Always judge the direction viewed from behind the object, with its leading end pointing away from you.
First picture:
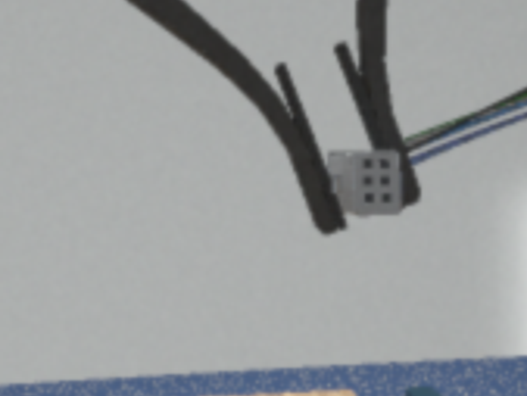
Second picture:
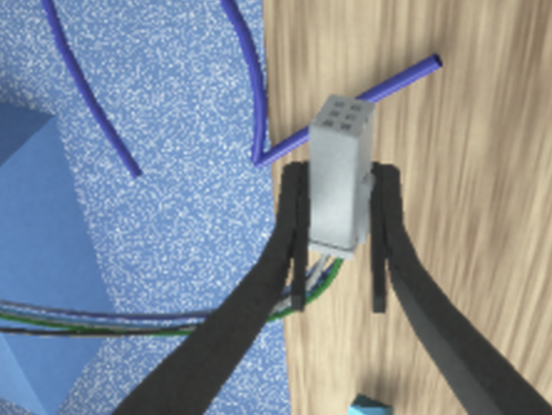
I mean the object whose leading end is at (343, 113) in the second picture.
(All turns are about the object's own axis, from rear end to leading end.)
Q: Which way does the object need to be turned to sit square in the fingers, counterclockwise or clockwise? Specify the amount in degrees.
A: clockwise, 17 degrees
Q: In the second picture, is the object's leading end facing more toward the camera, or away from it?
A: toward
